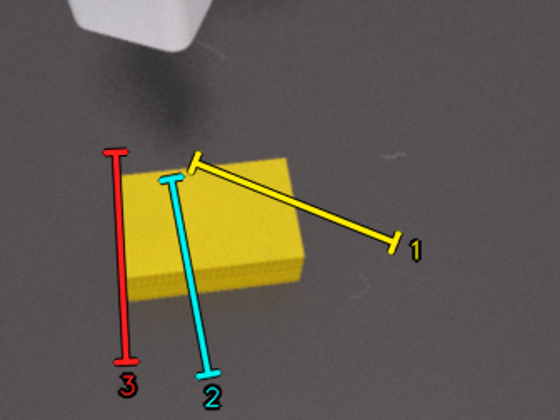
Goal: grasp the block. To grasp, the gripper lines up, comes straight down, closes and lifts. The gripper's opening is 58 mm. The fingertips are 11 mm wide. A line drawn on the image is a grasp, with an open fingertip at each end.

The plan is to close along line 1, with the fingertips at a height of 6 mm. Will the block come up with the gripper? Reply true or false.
false
